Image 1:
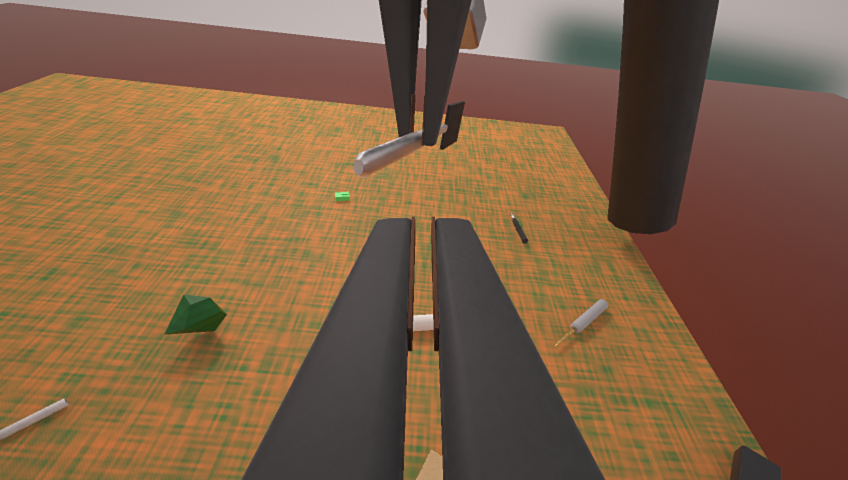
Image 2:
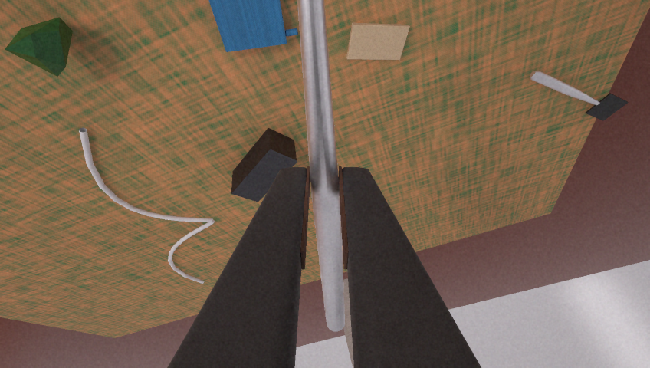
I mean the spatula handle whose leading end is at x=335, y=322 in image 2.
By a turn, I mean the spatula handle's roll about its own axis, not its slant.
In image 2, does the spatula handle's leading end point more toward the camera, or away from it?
away
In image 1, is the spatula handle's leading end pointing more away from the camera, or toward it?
toward
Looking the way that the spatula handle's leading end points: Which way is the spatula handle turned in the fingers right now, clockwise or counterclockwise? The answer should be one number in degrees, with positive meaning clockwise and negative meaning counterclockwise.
-8
